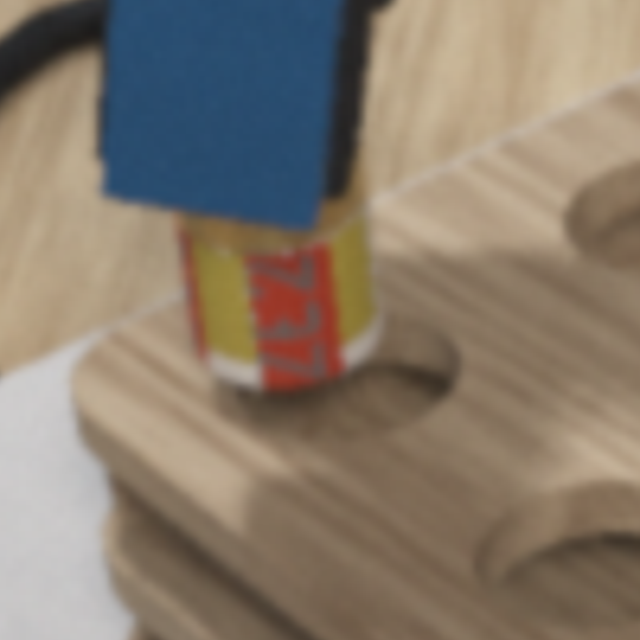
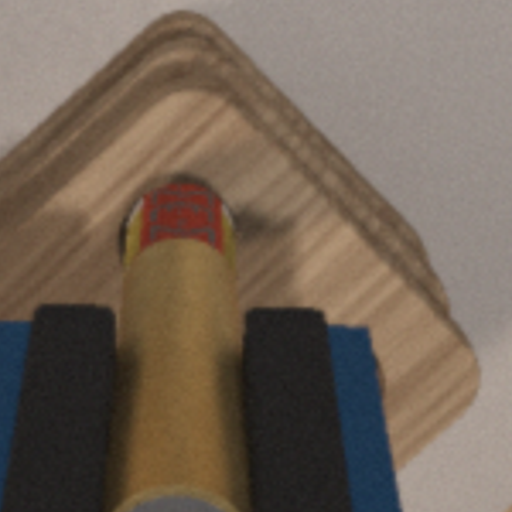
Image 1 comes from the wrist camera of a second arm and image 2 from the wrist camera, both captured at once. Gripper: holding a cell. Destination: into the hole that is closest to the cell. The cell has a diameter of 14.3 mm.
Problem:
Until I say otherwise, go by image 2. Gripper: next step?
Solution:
Swing the cell's back end 3 degrees to the right and 2 degrees nearer to the camera, pivoting on its tip. Shift the cell 4.0 mm further from the camera. Then push it straight in.
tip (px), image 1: (287,331)
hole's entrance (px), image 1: (348,374)
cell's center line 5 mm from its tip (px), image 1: (280,278)
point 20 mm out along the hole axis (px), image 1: (311,146)
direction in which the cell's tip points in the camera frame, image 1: [0.09, 0.76, 0.65]
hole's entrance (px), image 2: (179,242)
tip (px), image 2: (180,230)
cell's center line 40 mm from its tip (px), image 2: (177,469)
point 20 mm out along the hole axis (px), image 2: (187,334)
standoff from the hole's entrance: 4.0 mm
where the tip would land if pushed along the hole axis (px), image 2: (179,214)
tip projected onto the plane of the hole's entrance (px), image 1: (295,376)
